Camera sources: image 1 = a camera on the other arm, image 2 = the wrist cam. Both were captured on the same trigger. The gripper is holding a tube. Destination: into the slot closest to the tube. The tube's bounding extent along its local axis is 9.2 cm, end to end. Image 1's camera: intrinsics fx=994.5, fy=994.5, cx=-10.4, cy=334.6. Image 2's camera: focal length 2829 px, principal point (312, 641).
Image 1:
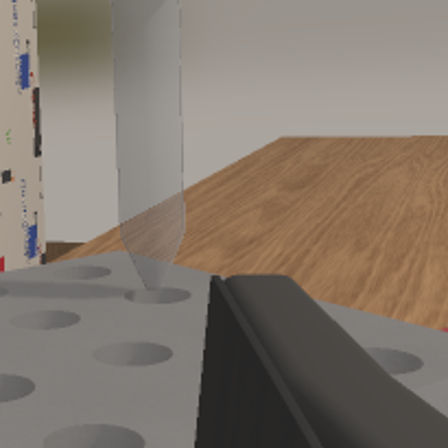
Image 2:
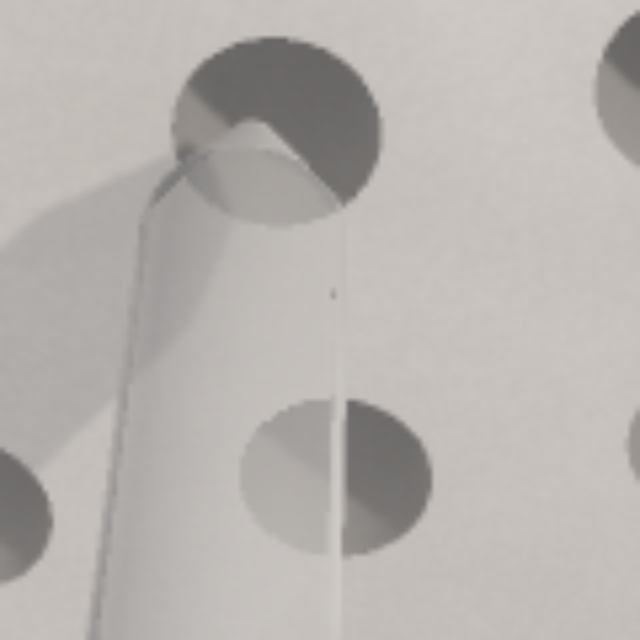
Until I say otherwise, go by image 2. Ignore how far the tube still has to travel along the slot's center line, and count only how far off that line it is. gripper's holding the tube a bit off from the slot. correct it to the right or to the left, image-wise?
to the right
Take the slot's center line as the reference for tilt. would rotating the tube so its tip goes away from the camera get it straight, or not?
yes
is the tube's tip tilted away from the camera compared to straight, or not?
no
